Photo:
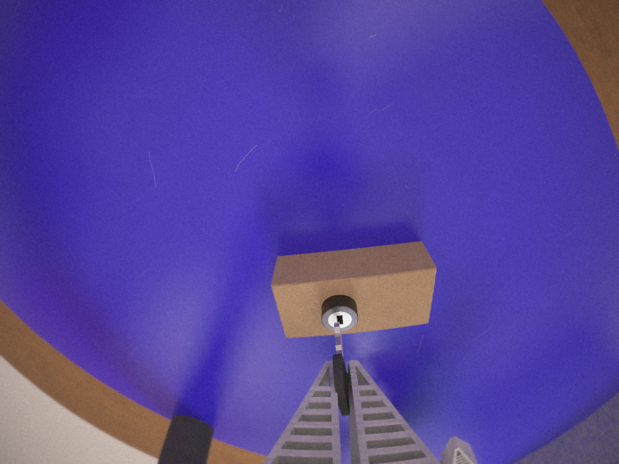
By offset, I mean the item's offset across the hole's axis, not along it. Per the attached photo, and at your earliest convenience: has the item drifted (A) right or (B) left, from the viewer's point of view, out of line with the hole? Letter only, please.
B
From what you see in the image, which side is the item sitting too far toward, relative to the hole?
The left
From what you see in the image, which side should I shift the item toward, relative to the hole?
The right
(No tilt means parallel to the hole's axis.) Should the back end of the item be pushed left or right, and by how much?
Left, 2°
